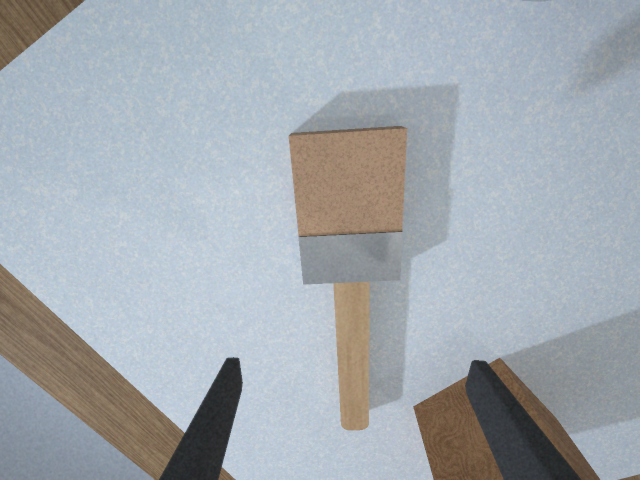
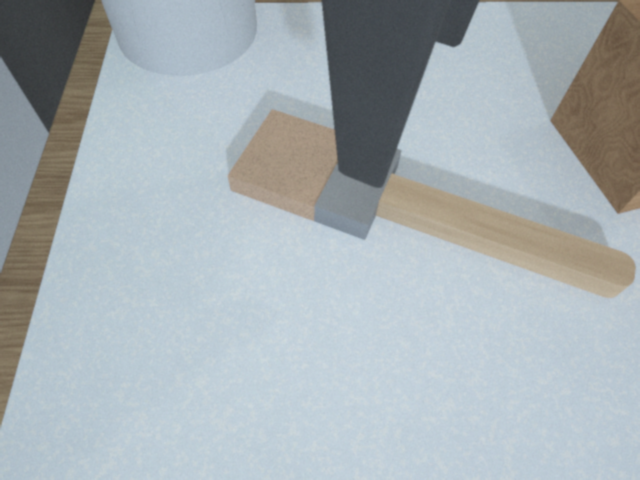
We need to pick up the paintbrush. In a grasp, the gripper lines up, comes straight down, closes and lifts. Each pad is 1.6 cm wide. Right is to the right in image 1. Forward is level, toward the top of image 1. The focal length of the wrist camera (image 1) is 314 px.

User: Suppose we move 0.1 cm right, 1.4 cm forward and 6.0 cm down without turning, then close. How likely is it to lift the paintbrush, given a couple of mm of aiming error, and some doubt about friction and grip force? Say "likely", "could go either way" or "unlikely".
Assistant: likely

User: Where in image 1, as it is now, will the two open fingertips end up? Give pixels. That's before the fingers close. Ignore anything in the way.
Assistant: [269, 254] and [424, 255]

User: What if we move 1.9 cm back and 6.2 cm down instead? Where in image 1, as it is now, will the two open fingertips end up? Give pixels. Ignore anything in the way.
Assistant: [272, 306] and [414, 307]

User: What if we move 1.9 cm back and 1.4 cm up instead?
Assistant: [236, 448] and [474, 452]

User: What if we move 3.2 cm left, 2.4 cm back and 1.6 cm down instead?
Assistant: [180, 381] and [364, 383]

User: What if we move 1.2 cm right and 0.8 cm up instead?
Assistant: [273, 390] and [517, 393]
